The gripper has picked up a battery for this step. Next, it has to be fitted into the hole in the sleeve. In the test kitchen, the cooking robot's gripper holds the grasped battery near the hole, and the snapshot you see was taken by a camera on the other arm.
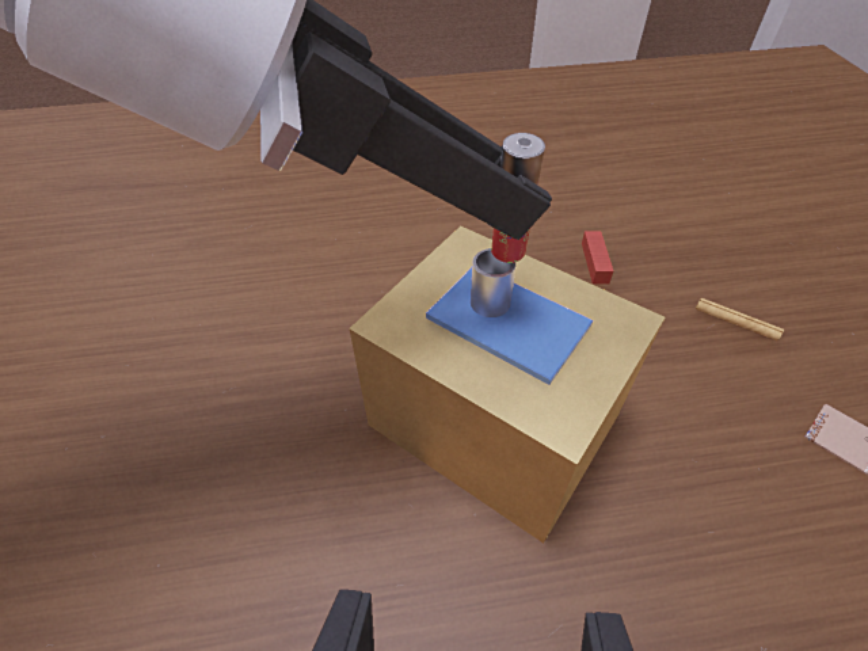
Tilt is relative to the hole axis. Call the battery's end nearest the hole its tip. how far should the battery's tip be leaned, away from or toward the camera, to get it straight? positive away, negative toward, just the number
-3°

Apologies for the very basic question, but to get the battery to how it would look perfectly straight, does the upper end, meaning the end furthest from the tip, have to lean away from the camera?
Yes

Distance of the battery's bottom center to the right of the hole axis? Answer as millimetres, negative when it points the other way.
6.6

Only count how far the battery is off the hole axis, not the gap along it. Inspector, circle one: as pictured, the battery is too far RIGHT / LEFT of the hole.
Right

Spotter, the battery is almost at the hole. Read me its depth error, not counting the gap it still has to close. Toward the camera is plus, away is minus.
-6.2 mm

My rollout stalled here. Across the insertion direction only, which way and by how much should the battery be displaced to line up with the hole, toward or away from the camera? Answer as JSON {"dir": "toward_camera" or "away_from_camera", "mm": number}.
{"dir": "toward_camera", "mm": 6.2}

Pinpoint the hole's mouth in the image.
[494, 262]

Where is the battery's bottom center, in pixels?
[508, 251]

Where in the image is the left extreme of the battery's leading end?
[491, 249]

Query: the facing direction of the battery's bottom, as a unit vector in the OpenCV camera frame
[0.00, 0.61, 0.80]

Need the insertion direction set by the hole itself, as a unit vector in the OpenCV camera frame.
[0.01, 0.65, 0.76]

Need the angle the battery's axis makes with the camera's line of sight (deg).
46°

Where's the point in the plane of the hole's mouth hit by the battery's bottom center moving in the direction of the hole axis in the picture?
[507, 255]
